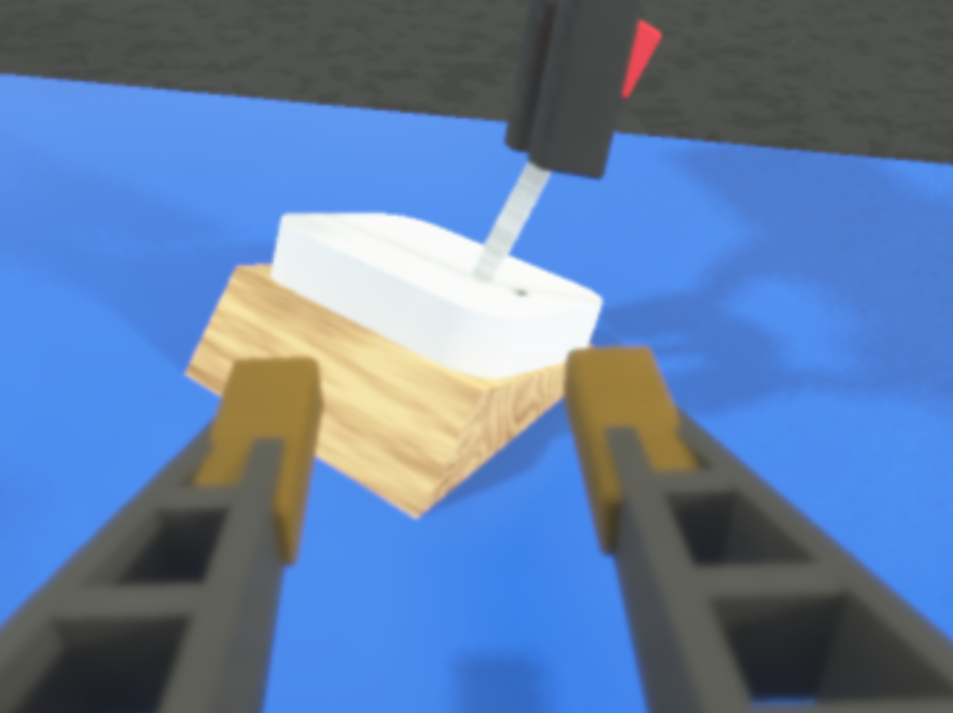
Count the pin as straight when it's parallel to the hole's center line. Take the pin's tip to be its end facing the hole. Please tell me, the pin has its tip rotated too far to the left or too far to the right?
Too far to the left.

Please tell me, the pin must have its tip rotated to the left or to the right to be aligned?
To the right.

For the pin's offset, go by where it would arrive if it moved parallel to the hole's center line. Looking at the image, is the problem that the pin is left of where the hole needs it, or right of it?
It's left of it.

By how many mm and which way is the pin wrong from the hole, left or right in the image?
6.7 mm left
